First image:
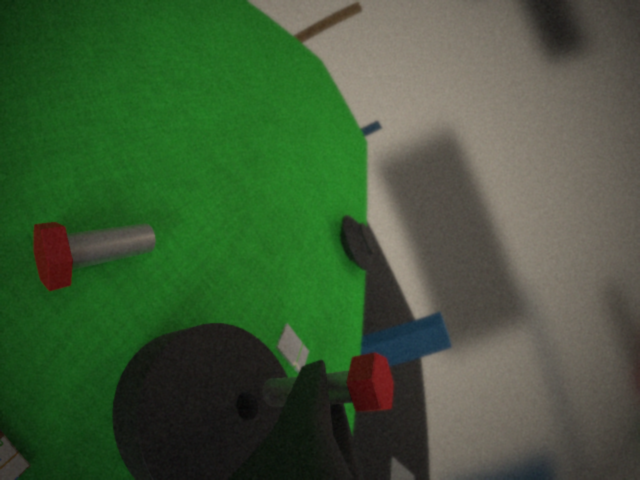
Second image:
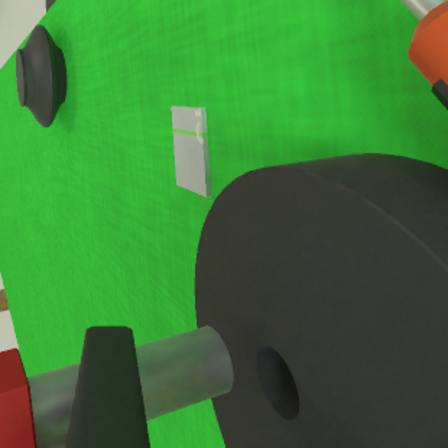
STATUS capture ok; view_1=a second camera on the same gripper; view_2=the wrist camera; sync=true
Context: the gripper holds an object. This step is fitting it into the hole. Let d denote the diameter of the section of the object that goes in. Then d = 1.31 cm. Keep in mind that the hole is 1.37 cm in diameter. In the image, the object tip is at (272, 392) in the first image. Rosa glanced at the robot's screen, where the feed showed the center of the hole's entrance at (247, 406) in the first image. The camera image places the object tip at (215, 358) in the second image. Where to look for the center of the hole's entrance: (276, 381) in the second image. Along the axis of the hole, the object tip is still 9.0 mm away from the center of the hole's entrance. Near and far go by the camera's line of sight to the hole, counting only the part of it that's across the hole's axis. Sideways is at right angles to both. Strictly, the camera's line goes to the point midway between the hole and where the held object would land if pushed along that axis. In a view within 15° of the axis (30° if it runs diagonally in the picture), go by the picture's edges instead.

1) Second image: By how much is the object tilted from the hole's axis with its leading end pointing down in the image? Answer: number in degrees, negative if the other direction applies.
-1

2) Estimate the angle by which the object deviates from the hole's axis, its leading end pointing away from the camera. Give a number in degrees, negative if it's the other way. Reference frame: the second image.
3

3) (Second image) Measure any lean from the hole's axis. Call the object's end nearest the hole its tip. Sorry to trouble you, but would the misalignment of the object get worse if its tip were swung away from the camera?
Yes

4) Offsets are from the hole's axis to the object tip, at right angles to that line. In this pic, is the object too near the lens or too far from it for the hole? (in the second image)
Too far

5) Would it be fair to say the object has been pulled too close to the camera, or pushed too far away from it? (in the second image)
pushed

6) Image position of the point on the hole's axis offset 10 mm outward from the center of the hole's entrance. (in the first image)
(264, 405)

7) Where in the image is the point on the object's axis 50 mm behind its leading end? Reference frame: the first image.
(380, 382)

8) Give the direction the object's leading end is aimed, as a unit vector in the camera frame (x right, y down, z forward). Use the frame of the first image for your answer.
[-0.86, 0.35, 0.38]

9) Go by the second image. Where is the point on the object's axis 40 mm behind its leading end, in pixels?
(35, 415)

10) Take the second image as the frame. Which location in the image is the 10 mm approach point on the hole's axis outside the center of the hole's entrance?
(235, 395)

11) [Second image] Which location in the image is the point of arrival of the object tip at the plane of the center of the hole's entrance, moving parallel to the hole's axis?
(250, 348)

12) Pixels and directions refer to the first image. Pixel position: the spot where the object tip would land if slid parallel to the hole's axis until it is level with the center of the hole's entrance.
(257, 393)

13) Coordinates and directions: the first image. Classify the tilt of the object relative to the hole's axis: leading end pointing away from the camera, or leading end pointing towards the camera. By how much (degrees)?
away, 1°
